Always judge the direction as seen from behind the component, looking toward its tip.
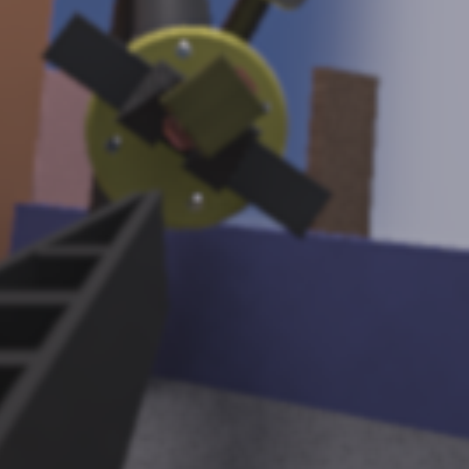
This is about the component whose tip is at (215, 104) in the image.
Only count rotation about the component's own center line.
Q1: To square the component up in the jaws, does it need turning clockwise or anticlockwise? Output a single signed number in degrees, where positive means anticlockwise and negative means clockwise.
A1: -16
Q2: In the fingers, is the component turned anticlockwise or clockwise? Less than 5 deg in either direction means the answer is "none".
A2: Anticlockwise
